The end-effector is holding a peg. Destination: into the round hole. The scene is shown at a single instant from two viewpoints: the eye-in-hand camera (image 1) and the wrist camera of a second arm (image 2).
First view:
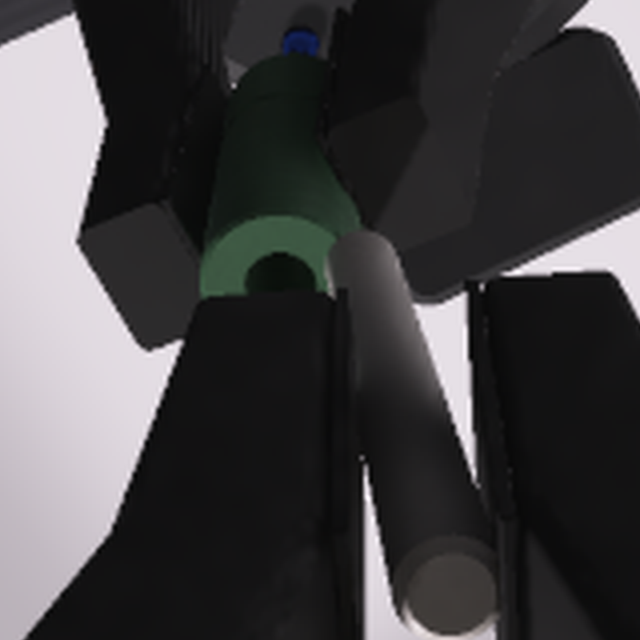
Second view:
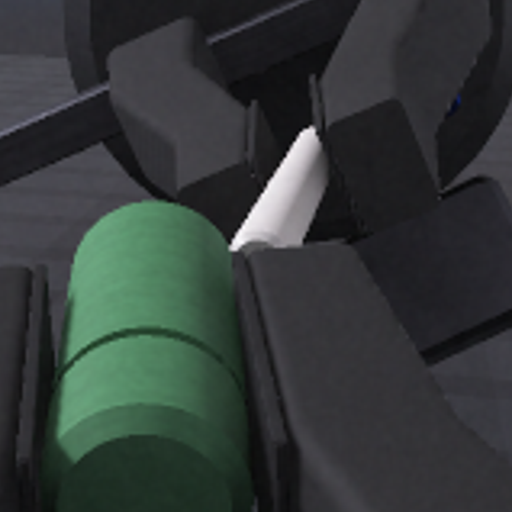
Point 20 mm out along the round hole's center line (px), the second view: (158, 189)
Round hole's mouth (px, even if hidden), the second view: (154, 277)
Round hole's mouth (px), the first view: (280, 285)

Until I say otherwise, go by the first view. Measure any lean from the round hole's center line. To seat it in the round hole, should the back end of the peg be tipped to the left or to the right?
left

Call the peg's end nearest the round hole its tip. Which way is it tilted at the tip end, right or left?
left

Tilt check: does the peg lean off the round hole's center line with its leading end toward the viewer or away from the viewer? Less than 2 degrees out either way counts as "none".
Away
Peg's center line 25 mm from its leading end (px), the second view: (288, 204)
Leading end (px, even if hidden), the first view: (361, 263)
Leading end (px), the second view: (257, 263)
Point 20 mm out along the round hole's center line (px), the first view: (269, 418)
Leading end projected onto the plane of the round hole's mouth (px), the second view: (261, 301)

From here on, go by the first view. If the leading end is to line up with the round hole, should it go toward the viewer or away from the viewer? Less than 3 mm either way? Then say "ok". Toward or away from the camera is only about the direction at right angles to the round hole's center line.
Away
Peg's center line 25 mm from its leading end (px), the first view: (389, 366)
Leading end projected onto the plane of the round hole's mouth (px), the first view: (361, 218)

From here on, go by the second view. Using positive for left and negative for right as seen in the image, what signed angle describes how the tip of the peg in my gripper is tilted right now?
9°

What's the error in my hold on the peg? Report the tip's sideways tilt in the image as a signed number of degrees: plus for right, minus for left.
-9°

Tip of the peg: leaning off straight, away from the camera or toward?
Toward

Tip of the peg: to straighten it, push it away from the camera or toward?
Away
